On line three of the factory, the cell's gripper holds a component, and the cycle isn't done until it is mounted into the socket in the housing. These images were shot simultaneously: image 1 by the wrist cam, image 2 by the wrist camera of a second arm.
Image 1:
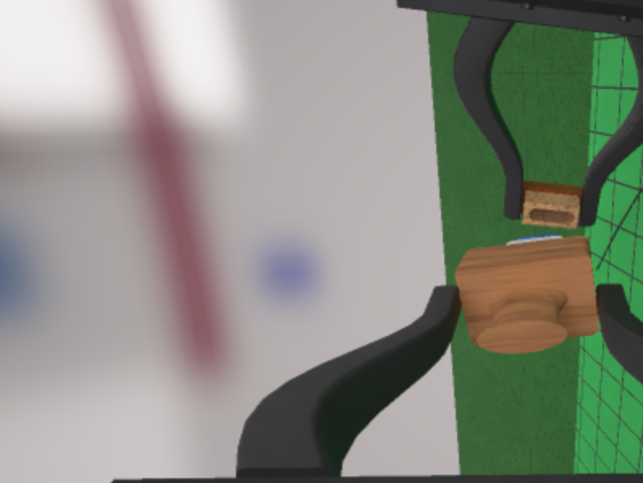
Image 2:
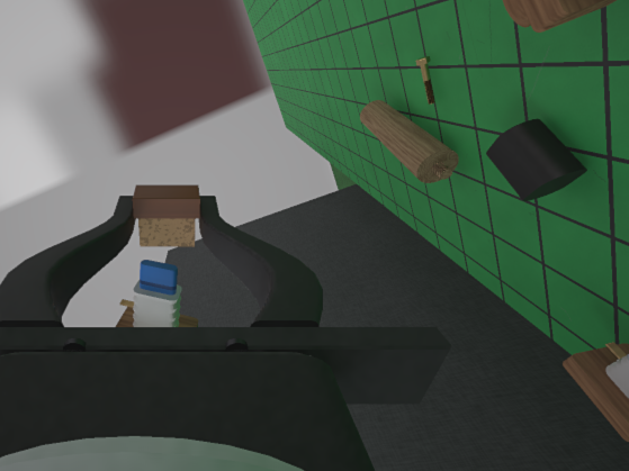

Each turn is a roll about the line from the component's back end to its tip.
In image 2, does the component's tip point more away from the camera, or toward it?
Toward

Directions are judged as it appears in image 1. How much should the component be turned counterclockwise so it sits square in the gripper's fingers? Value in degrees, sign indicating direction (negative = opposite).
-8

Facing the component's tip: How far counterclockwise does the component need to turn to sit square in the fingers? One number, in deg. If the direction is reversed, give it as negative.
+8

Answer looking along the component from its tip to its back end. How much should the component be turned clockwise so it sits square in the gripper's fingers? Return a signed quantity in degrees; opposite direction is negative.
-8

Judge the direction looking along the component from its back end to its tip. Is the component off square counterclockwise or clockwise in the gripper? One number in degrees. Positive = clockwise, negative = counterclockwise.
-8
